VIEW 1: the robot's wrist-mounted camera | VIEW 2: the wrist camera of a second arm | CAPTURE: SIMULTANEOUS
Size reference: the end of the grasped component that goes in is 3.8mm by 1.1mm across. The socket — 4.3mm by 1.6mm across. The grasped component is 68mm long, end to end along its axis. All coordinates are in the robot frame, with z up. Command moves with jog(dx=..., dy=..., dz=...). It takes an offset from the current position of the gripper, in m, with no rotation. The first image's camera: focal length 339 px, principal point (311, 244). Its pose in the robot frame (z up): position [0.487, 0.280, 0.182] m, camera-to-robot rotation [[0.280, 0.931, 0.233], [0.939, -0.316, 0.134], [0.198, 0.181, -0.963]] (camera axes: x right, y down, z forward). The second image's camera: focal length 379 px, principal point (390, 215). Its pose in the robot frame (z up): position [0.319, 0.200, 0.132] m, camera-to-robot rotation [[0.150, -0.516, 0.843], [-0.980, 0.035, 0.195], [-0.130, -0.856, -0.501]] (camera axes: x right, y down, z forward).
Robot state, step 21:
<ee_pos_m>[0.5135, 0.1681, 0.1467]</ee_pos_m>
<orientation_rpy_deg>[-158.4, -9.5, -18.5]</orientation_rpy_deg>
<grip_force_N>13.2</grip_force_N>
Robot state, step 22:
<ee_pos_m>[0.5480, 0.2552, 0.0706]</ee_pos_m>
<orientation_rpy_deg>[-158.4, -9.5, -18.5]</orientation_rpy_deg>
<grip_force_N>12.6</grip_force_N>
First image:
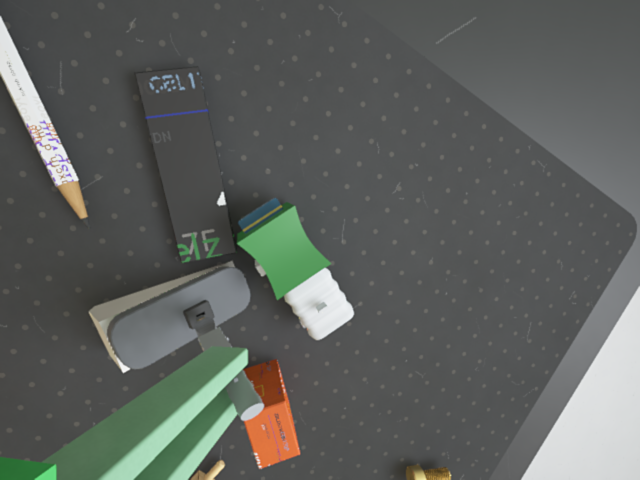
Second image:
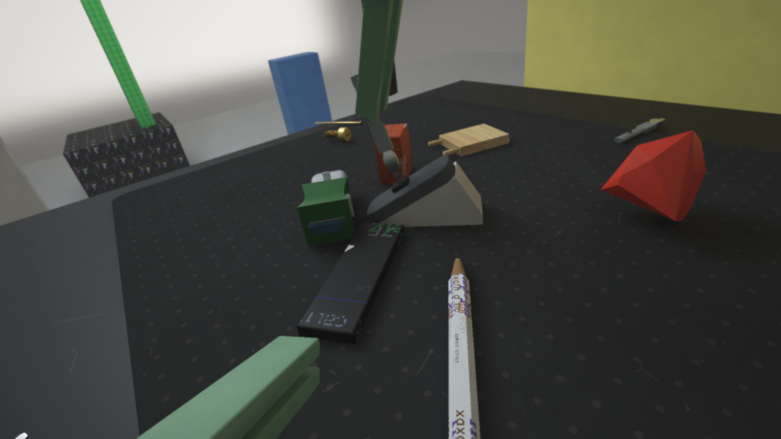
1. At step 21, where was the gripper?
[0.5135, 0.1681, 0.1467]
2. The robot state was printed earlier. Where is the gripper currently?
[0.5480, 0.2552, 0.0706]
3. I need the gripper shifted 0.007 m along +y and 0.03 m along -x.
jog(dx=-0.0300, dy=0.0070, dz=0.0000)
